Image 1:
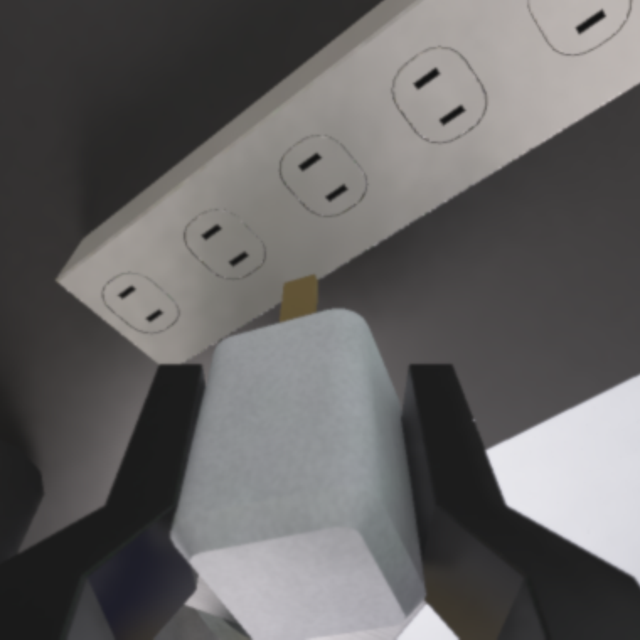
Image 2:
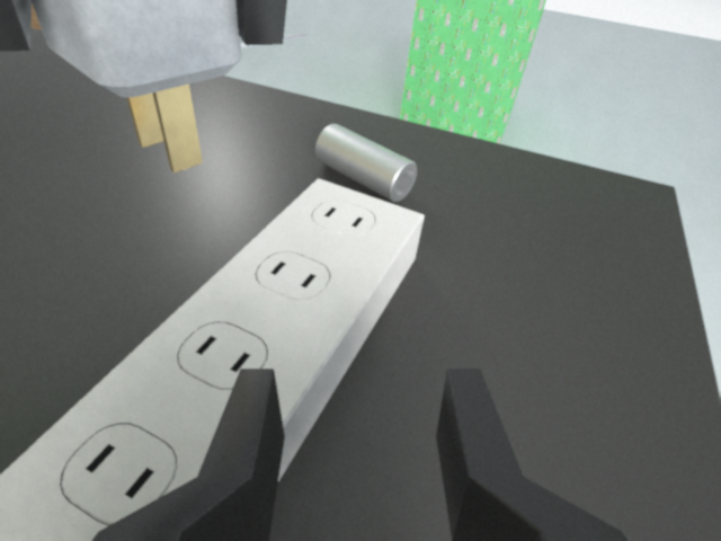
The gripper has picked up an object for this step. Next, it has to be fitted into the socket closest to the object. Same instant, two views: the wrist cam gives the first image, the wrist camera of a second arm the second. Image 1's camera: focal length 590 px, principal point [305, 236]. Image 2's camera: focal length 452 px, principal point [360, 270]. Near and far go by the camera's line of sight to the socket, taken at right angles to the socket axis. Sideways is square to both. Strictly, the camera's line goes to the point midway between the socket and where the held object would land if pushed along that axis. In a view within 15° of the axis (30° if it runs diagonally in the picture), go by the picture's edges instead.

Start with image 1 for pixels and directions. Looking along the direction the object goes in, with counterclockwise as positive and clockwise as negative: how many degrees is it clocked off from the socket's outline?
-18°
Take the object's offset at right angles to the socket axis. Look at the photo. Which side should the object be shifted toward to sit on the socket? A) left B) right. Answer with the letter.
B
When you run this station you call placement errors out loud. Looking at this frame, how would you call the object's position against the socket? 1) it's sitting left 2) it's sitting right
1
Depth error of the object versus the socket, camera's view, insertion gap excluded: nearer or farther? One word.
nearer
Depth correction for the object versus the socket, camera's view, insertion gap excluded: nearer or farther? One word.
farther
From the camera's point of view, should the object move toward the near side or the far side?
Toward the far side.
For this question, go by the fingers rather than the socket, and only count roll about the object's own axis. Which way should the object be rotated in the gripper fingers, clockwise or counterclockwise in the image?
Clockwise
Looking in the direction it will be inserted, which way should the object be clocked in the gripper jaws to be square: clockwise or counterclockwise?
Clockwise
